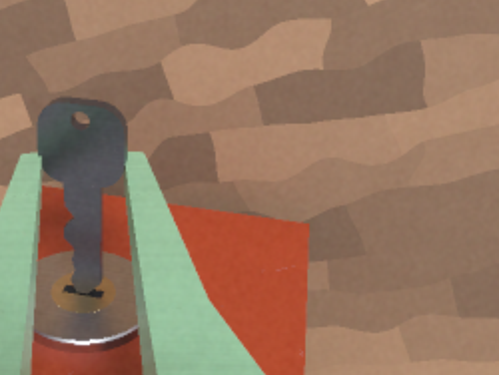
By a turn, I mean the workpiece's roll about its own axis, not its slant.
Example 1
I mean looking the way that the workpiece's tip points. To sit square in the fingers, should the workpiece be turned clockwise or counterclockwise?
Counterclockwise
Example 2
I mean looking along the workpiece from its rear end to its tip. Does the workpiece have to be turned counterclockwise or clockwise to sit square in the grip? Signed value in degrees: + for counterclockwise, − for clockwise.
16
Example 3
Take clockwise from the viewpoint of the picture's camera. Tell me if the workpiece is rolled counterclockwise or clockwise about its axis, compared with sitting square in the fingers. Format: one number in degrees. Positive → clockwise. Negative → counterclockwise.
16
